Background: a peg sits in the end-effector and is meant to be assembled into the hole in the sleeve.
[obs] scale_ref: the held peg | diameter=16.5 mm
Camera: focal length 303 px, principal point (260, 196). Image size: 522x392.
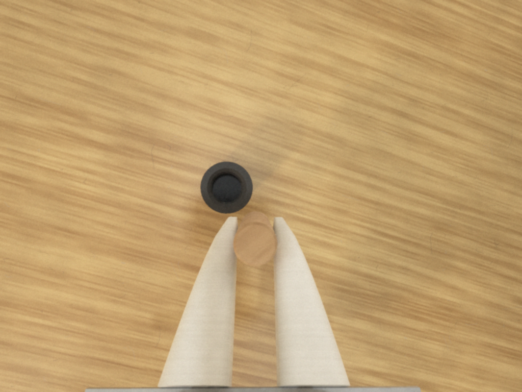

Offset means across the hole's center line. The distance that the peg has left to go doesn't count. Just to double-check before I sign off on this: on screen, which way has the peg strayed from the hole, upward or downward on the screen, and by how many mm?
Downward, 21.3 mm
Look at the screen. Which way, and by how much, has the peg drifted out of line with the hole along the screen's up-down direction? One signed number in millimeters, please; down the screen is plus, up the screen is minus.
+21.3 mm
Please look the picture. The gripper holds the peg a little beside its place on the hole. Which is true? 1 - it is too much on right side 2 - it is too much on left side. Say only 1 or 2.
1
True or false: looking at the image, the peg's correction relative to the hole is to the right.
False
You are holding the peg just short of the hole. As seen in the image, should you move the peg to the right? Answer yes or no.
No
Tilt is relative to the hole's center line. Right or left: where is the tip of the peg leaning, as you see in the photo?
right
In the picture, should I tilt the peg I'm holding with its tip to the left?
Yes
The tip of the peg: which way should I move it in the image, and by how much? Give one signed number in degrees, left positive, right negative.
6°
